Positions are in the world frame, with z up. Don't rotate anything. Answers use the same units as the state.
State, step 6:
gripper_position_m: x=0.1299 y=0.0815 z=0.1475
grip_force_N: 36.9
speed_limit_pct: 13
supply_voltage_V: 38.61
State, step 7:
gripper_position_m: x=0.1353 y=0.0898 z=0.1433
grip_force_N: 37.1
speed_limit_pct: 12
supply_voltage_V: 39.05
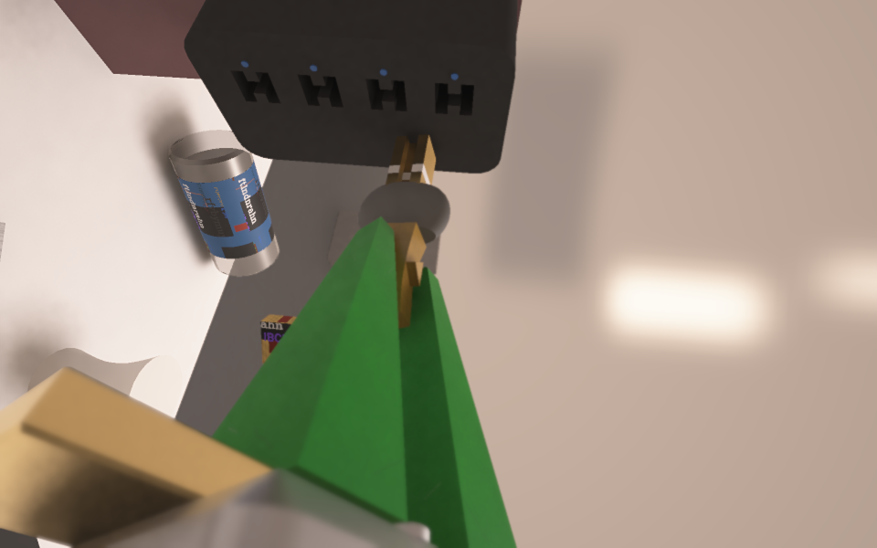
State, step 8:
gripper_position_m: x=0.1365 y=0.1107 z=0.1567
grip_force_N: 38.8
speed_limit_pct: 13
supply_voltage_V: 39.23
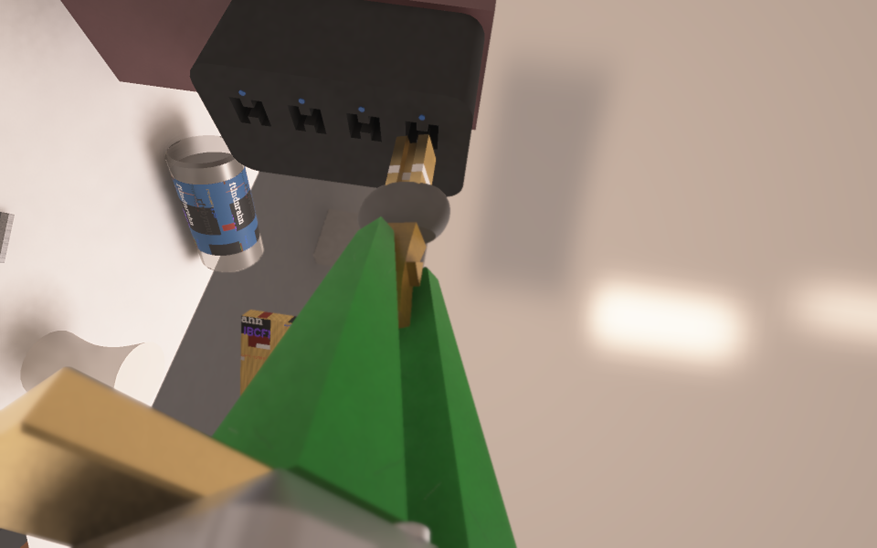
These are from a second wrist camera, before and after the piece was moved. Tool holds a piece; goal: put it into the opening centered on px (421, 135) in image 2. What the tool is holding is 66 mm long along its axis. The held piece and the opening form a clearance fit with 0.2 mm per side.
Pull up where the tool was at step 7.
x=0.1353 y=0.0898 z=0.1433
